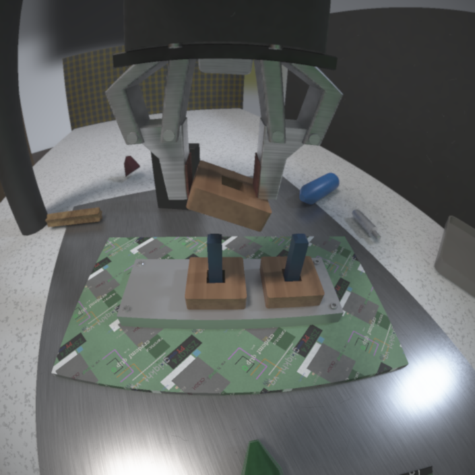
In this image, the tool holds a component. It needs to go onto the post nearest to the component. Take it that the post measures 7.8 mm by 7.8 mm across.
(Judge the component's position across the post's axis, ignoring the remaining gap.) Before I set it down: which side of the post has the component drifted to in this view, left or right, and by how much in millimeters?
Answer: Right, 5 millimeters

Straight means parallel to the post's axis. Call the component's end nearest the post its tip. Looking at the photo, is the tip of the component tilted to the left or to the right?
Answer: To the left.
